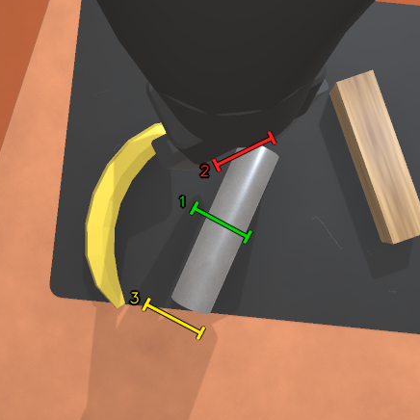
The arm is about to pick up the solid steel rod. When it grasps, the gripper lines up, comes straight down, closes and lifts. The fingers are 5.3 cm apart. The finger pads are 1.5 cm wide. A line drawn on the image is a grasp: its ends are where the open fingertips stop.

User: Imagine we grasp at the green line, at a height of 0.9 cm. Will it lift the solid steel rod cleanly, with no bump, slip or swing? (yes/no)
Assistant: yes
